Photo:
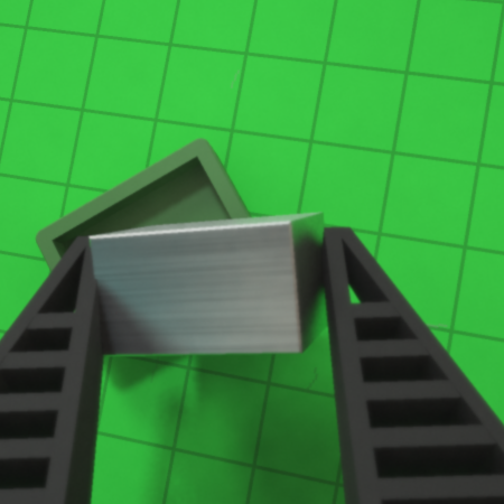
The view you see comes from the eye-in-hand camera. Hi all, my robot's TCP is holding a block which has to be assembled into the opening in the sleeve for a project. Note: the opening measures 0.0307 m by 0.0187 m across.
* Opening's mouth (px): (147, 243)
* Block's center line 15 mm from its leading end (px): (207, 285)
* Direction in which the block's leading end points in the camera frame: [0.31, -0.13, 0.94]
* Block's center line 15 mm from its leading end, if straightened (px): (224, 262)
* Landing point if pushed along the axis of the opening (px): (245, 275)
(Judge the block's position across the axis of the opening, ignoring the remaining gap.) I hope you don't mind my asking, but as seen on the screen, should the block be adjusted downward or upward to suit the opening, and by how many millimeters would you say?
Upward, 6.0 mm
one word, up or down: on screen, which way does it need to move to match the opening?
up
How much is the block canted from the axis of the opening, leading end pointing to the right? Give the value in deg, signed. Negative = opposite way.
10
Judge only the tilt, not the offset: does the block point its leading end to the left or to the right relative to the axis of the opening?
Right
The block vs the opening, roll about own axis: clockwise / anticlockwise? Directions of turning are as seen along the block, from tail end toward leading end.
Clockwise
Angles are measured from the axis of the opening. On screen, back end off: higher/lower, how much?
Lower, 13°
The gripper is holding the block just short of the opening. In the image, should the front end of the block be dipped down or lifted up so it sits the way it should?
down
